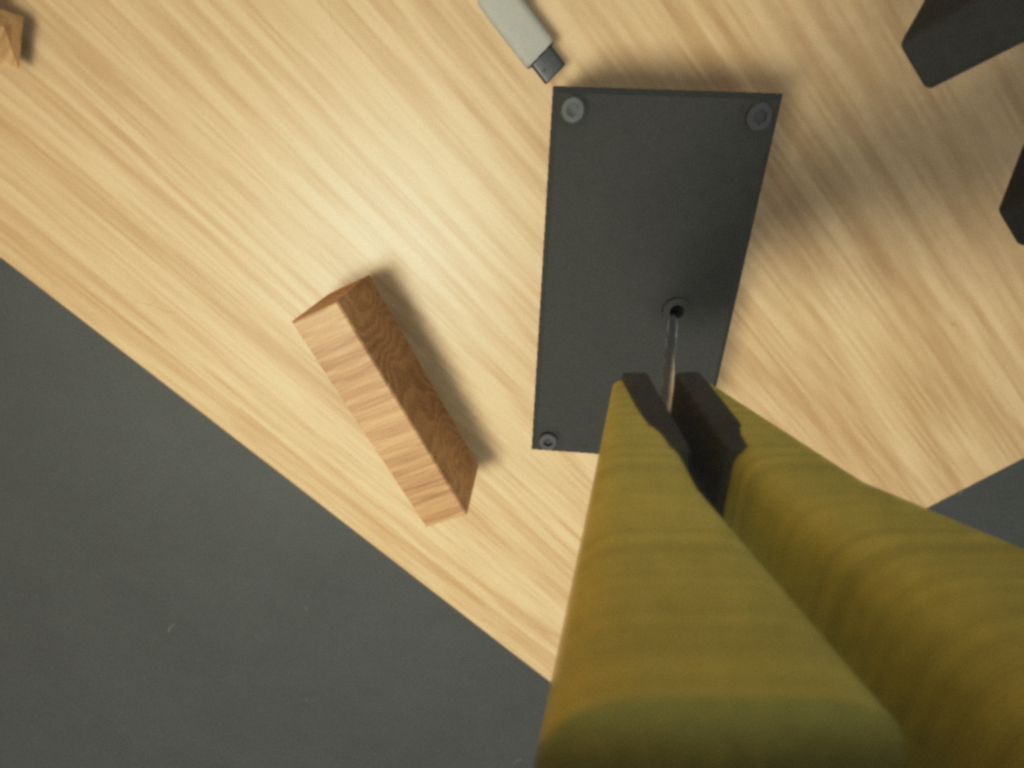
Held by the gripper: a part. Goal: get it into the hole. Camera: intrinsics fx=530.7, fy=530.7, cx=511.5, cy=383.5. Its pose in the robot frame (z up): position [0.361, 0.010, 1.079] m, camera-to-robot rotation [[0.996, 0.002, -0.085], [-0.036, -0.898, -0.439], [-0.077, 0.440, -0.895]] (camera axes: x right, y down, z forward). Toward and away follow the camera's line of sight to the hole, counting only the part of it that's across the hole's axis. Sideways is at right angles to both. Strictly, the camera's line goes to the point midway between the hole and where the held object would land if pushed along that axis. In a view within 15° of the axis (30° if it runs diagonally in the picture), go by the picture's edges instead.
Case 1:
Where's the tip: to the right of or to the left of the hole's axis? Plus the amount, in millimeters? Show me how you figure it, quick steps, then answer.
Tip at [673, 315], hole at [676, 312]
Gap along the axis ≈ 2.5 mm
Pushed straight in, it lands at [671, 312]
Its miss has a component of 4.6 px to the left
Scale that way ≈ 3.54 px/mm
Offset = 4.6 / 3.54 = 1.3 mm
Answer: Left, 1.3 mm
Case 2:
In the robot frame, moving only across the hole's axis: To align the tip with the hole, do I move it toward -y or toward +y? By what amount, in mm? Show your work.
Move to the right ≈ 1.3 mm, along [0.83, 0.56, 0.00]
Move away from the viewer ≈ 0.8 mm, along [0.56, -0.83, 0.00]
y: 1.3 × 0.56 + 0.8 × -0.83 = 0.1 mm
Answer: +y, 0.1 mm
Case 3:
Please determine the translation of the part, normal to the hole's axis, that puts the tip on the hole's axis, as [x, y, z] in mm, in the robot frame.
[1.5, 0.1, 0.0]
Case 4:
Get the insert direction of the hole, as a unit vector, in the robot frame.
[0.00, 0.00, -1.00]
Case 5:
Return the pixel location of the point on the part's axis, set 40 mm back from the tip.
[667, 387]
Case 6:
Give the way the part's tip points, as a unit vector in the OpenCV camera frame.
[0.28, -0.52, 0.80]
